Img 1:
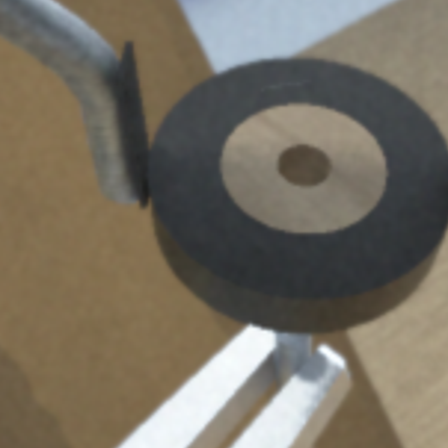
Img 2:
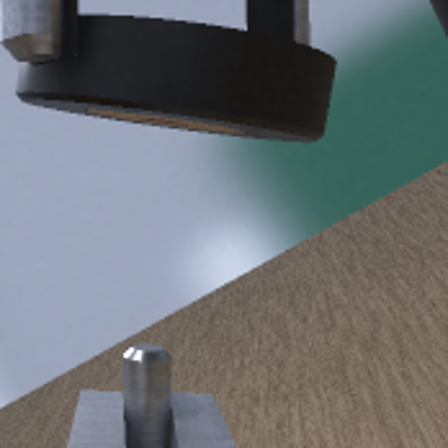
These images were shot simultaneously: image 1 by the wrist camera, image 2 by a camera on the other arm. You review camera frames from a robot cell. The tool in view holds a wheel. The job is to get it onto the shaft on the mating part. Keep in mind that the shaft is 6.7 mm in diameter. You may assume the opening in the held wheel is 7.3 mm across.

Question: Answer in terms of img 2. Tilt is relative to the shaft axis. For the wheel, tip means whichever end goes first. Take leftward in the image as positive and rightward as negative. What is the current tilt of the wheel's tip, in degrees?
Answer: 8°
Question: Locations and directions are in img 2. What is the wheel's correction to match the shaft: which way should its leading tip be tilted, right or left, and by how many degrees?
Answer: Right, 8 degrees
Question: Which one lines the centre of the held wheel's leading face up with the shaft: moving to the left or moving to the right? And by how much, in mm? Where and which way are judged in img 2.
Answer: Left, 2.0 mm
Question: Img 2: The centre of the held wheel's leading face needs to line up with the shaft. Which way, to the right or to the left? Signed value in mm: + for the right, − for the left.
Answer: -2.0
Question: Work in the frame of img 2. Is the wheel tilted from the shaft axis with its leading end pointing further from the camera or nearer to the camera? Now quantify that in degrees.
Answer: Further, 2°
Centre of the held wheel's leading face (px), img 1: x=298, y=208
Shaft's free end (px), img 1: x=292, y=325
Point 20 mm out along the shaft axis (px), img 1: x=291, y=251
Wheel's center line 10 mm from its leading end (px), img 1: x=304, y=165
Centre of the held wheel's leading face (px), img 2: x=163, y=121
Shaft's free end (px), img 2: x=147, y=347
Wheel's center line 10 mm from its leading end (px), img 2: x=175, y=48
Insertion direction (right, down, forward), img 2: [0.00, 1.00, 0.03]
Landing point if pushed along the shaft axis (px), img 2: x=162, y=348
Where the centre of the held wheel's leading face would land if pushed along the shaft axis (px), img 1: x=299, y=333
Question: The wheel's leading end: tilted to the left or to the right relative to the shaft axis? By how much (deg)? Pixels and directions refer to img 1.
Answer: Left, 5°
